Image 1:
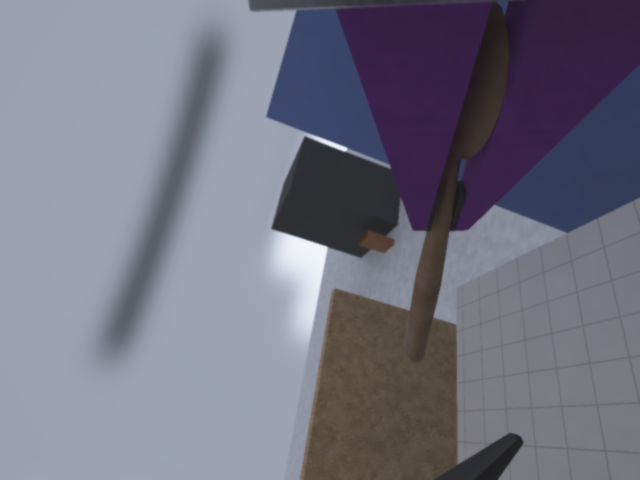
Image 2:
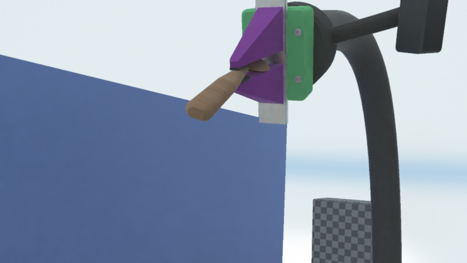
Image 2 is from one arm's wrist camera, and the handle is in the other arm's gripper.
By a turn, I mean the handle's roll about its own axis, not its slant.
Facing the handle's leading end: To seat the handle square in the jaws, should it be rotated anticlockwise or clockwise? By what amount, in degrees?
21 deg anticlockwise
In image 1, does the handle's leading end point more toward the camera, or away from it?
away
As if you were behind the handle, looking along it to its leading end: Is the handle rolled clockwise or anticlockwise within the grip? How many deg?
21 deg anticlockwise
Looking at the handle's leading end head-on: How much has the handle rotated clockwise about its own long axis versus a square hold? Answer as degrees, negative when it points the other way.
21
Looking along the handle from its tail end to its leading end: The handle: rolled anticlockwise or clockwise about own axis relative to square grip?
anticlockwise
